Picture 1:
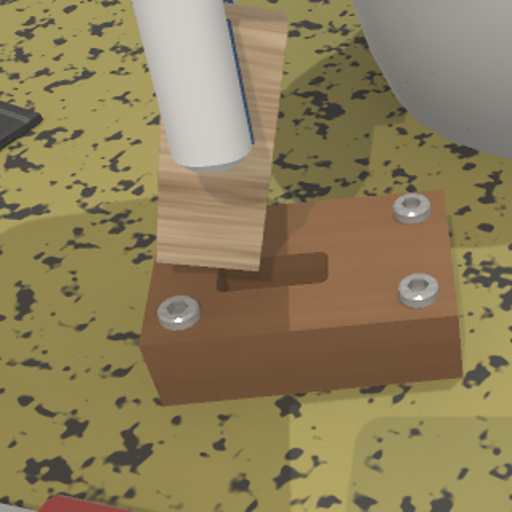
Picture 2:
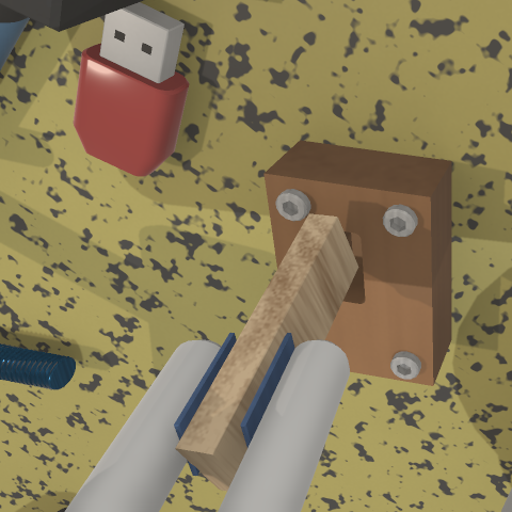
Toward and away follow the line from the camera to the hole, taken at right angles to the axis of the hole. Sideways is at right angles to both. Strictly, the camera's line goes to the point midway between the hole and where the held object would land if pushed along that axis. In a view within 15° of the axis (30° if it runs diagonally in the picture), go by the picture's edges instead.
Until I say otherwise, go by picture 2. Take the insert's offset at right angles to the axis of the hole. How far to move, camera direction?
8 mm away from the camera.

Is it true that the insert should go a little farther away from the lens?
Yes

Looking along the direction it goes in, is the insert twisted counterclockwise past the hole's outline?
Yes.

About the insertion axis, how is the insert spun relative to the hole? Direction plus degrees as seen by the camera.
CCW 4°

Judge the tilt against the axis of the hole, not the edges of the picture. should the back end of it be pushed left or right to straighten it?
left

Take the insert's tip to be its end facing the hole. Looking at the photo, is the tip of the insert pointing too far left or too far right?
It's pointing too far left.

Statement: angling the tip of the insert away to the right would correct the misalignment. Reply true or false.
true

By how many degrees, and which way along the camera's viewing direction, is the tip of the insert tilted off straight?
15° toward the camera

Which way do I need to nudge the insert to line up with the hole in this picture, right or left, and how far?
Right, 4 mm

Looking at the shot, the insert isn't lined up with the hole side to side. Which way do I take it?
Right

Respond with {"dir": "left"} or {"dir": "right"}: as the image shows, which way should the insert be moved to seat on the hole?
{"dir": "right"}
